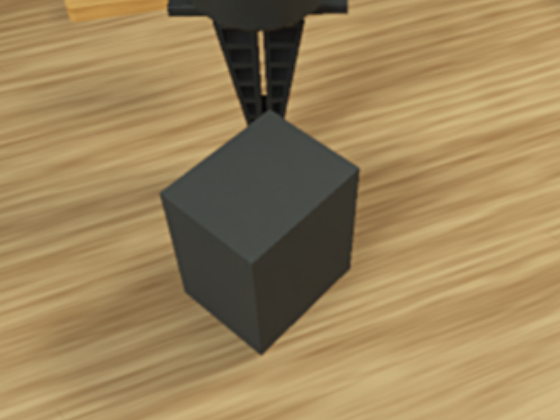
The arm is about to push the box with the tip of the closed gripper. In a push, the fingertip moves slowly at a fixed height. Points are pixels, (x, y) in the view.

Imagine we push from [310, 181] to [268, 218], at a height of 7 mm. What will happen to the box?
It slides, and turns counterclockwise by about 25° (seen from above).
